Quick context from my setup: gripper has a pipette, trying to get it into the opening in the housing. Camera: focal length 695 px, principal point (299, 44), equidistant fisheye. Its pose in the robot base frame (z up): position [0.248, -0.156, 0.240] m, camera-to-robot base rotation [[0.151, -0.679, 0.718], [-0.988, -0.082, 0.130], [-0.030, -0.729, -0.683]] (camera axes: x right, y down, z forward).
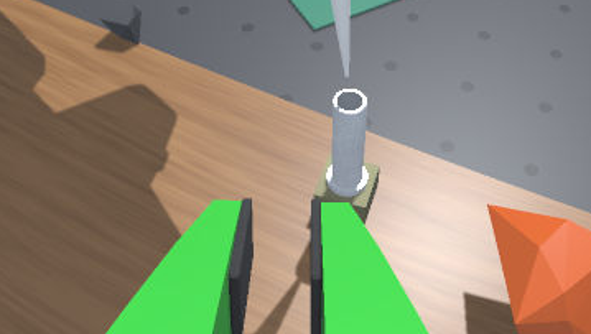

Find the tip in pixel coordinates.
(347, 75)

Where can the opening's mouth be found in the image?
(350, 100)

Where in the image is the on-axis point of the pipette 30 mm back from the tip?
(341, 11)

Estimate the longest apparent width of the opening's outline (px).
27 px

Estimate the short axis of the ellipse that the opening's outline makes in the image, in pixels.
20 px

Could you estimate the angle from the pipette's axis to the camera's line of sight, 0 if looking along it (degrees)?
42°

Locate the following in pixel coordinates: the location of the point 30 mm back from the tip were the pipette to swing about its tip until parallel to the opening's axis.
(348, 9)

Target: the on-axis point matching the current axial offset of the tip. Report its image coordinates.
(350, 83)

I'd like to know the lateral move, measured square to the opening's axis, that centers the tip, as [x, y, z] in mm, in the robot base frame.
[-3.7, -1.6, 0.0]

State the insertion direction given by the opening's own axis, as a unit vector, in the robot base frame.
[0.00, 0.00, -1.00]

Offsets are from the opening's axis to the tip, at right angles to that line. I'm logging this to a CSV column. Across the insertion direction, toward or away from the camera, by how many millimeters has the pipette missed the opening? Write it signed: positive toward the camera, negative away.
-3.8

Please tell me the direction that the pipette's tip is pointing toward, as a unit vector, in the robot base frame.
[0.05, -0.07, -1.00]

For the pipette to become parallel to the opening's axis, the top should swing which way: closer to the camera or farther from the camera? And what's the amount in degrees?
Farther, 2°

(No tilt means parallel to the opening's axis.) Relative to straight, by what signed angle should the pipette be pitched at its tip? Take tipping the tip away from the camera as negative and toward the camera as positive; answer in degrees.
+2°

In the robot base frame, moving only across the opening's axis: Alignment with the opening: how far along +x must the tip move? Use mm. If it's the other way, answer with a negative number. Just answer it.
-3.7

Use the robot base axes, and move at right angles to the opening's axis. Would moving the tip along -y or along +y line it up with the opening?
-y

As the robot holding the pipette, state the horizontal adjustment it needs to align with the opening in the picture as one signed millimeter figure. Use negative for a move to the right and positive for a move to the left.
-1.3 mm

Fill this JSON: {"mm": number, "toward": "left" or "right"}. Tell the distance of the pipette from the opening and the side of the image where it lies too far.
{"mm": 1.3, "toward": "left"}

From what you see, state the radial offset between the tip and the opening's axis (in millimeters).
4.0 mm

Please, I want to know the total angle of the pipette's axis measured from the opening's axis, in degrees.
5°
